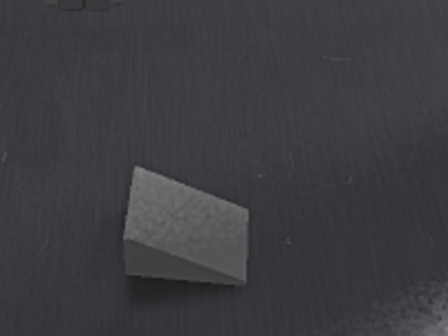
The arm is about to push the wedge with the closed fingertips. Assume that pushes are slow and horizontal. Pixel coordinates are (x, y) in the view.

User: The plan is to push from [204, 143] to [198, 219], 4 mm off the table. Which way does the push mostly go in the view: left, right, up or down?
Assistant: down

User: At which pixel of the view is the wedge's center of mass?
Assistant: [173, 229]

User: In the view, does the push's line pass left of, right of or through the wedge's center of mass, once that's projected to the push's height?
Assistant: Right of it

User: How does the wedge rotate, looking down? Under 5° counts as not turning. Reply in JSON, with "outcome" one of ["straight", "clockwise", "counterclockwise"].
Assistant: {"outcome": "clockwise"}
